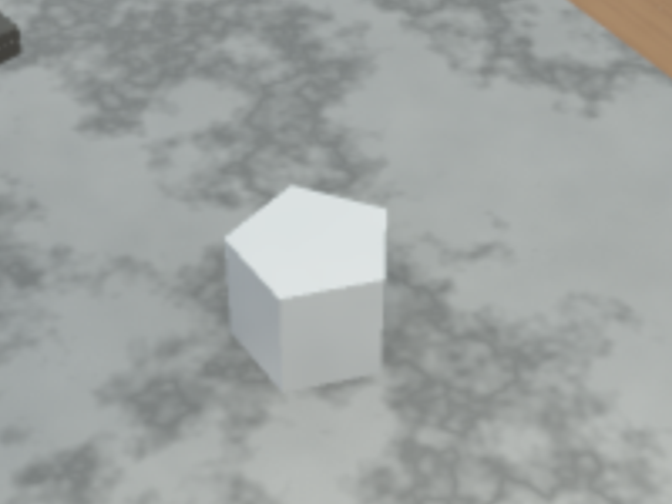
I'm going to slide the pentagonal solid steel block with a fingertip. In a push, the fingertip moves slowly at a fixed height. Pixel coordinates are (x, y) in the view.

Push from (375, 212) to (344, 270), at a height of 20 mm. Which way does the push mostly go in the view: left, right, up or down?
down

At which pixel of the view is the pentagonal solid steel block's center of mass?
(313, 289)

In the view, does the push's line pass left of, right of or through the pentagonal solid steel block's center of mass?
Right of it

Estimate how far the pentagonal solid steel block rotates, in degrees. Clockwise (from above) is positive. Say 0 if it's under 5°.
22
